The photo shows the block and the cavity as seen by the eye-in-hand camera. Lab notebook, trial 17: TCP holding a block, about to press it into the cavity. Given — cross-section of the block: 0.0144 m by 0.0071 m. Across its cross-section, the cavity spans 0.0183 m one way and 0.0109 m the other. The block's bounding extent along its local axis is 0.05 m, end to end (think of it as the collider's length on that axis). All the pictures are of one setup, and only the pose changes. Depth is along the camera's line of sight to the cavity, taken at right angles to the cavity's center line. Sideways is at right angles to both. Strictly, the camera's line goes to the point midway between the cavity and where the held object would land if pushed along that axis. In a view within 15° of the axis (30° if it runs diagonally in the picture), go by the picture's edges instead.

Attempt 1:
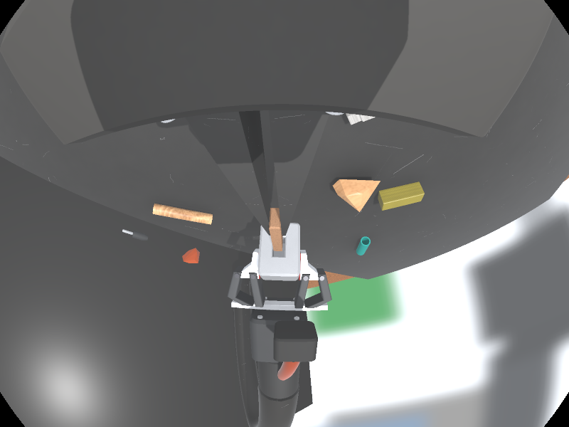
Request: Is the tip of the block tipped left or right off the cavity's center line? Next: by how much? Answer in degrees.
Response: 0.0 deg

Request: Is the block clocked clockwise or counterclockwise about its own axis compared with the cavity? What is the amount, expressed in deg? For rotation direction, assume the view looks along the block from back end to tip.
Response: 0.0 deg

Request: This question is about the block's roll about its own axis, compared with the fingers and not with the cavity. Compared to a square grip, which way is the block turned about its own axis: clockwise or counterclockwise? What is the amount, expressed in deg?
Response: 0.0 deg

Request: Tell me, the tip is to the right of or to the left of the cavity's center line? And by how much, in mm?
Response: 0.0 mm

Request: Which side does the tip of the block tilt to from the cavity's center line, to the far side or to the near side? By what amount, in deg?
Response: 0.0 deg
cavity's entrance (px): [278, 246]

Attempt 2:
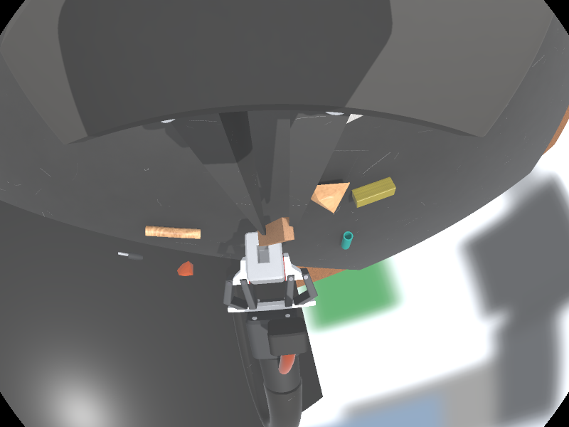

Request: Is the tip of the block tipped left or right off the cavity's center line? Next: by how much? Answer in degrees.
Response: left, 20.4 deg

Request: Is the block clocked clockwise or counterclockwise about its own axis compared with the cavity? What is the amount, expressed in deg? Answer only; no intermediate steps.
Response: counterclockwise, 4.0 deg

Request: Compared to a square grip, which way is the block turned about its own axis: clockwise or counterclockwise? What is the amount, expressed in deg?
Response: counterclockwise, 8.5 deg

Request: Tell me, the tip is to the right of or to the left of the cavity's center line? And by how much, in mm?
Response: right, 3.9 mm

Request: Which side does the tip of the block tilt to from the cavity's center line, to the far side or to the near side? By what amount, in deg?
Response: far side, 21.3 deg
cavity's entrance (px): [262, 253]

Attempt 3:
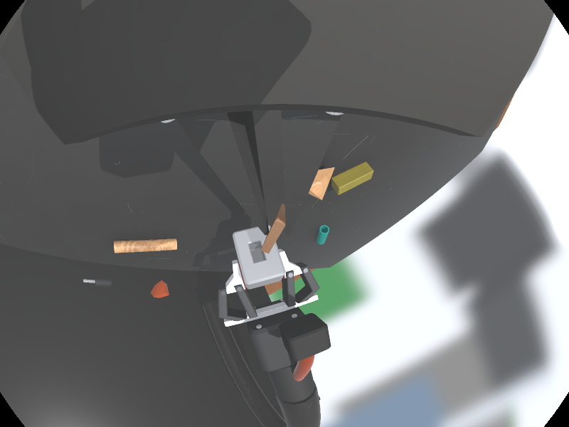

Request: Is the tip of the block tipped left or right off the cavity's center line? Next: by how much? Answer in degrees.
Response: left, 9.1 deg

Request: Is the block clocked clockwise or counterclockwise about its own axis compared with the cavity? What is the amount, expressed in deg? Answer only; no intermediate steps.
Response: clockwise, 36.9 deg

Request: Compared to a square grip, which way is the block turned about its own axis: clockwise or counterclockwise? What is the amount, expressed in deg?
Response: clockwise, 16.1 deg

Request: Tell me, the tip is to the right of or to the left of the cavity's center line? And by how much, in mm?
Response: right, 8.1 mm

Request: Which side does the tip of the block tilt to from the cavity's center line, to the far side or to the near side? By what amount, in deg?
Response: near side, 4.1 deg
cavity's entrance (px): [257, 251]

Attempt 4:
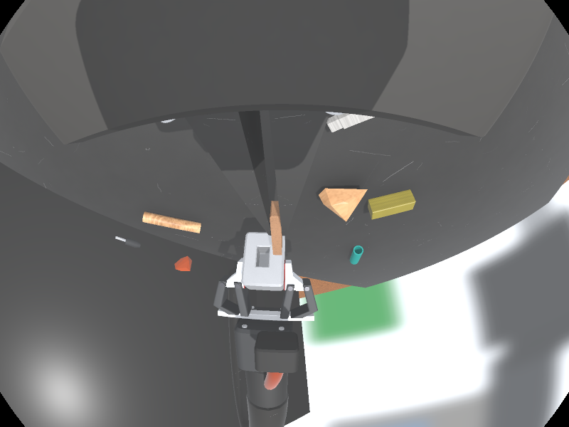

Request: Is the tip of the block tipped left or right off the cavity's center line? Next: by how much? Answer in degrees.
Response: left, 3.4 deg

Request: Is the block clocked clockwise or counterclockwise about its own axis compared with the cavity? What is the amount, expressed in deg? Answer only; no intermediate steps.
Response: 0.0 deg

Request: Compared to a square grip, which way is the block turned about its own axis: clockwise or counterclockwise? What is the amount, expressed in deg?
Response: 0.0 deg

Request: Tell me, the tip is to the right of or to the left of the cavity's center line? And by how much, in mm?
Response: right, 14.2 mm

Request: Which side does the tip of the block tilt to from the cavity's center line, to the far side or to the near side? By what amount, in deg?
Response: near side, 10.0 deg
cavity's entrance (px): [262, 256]
